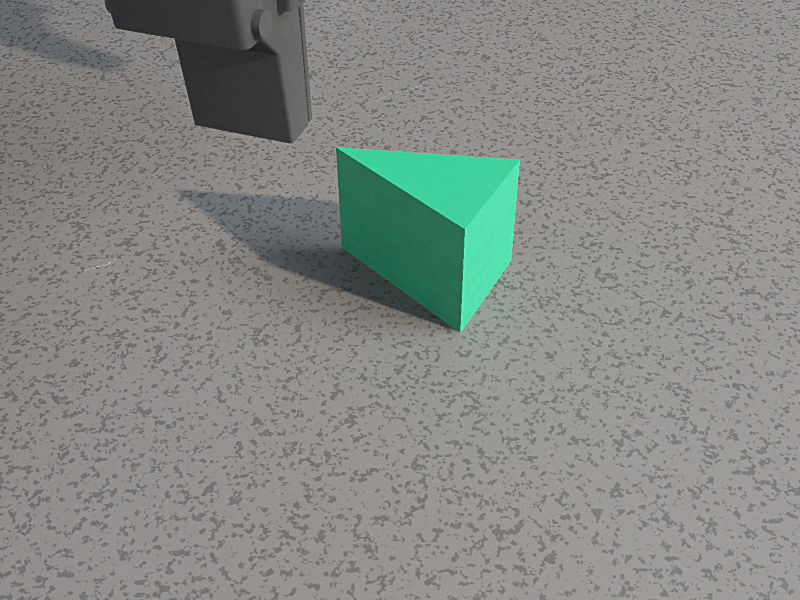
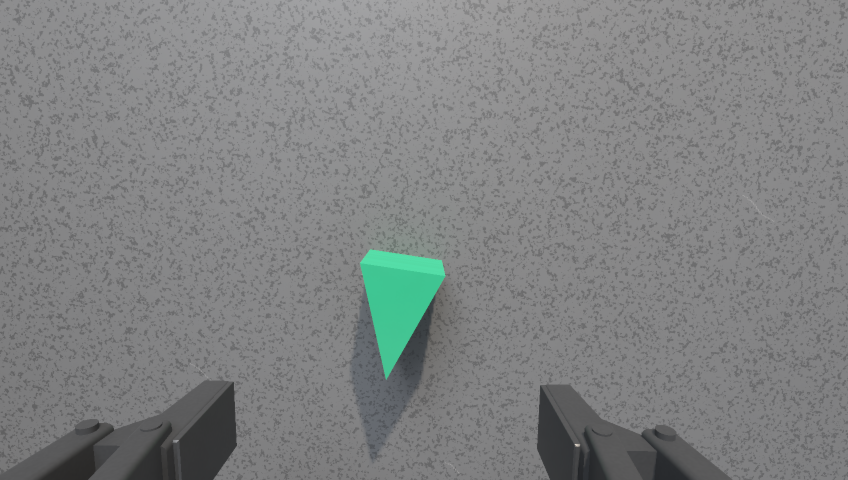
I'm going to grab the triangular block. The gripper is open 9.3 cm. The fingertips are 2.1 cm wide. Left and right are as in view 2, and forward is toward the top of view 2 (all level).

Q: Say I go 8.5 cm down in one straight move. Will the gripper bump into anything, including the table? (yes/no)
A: yes
